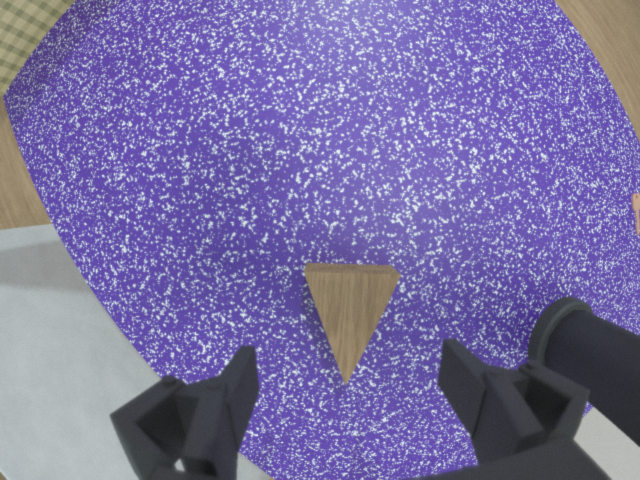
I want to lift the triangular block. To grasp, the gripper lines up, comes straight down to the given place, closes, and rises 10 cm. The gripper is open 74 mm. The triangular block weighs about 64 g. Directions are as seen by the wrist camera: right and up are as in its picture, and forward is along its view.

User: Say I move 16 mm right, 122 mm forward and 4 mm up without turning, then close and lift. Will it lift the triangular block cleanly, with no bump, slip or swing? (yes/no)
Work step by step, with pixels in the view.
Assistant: Open fingertips: (309, 301) and (402, 298)
Their height above the table: 13 mm
Way in: clear.
The fingers overlap it by 22 mm from their tips.
Width at the pads: 56 mm
Once gripped, the pads press on it about 20° from head-on.
Weight: about 64 g
Center of mass: (348, 307), 4 mm horizontally from the middle of where it's gripped
The pads can hold that.
Answer: yes
